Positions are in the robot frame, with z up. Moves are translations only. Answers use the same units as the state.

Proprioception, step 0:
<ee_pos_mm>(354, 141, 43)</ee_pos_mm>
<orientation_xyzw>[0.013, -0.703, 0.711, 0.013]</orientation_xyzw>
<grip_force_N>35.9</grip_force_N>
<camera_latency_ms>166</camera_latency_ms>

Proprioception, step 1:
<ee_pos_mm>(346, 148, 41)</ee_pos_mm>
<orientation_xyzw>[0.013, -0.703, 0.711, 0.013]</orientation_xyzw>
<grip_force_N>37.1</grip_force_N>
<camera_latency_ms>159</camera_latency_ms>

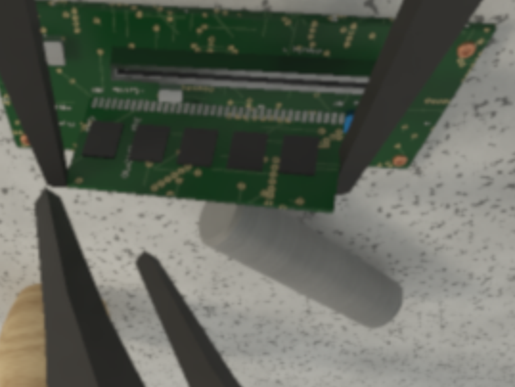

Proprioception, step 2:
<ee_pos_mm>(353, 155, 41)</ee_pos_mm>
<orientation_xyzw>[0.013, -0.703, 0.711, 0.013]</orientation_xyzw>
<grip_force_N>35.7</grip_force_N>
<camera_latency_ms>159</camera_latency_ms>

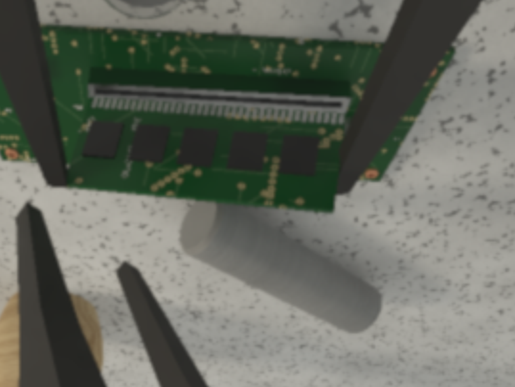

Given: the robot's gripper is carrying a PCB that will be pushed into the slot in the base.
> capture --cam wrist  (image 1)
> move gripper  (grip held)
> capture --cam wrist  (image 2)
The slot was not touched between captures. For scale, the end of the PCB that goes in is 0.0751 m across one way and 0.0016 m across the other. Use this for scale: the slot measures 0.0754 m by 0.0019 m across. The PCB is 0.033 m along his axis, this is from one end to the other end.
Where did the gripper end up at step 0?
(354, 141, 43)
